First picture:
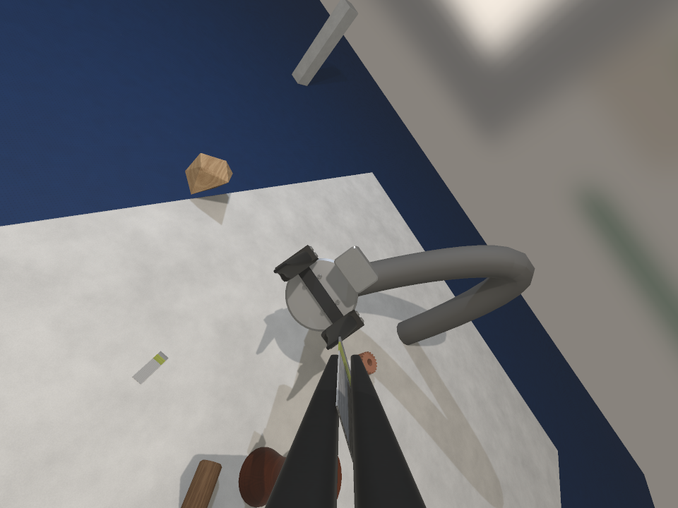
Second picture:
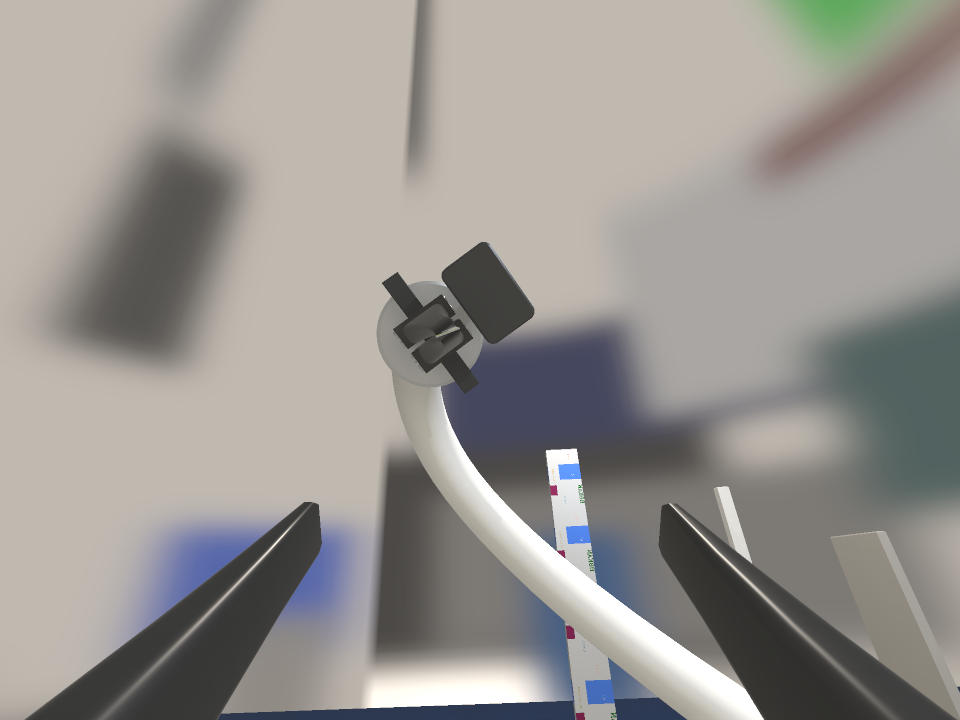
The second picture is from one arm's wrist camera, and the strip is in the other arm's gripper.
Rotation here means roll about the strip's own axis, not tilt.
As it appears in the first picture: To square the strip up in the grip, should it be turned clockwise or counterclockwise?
clockwise

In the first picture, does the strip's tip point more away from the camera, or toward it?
away
